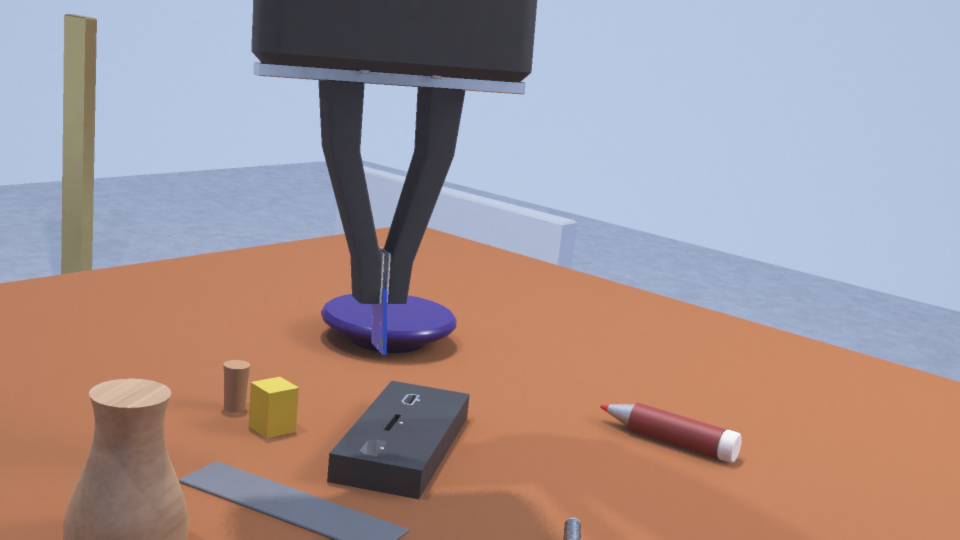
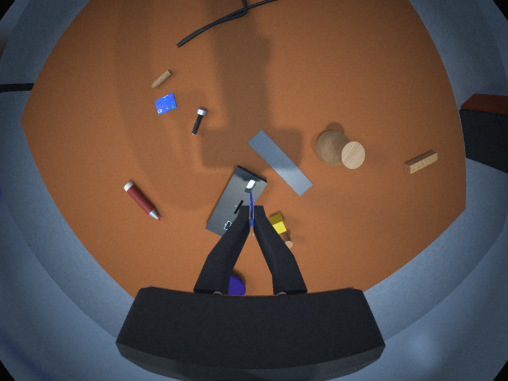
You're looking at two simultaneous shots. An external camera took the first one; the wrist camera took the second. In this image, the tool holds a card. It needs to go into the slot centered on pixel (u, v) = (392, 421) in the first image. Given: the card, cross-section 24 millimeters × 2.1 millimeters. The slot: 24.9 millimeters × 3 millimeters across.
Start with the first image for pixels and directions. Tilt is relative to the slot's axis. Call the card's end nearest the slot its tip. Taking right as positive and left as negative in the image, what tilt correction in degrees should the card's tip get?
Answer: -4°

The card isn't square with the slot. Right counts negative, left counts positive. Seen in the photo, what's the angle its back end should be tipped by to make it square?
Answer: -4°

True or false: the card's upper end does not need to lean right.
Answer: false

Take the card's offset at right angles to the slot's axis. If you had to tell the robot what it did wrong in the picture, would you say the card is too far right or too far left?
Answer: I'd say it's too far left.

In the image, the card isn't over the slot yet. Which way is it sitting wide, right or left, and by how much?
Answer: Left, 10.4 mm

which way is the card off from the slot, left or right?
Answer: left

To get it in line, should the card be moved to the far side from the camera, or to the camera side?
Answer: To the far side from the camera, 35.7 mm.

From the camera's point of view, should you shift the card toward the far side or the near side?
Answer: The far side

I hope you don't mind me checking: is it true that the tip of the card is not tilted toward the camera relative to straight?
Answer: No

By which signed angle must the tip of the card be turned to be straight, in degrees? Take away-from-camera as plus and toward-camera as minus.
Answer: +4°

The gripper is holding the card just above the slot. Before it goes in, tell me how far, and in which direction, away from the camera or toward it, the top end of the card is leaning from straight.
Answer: 4 degrees, away from the camera
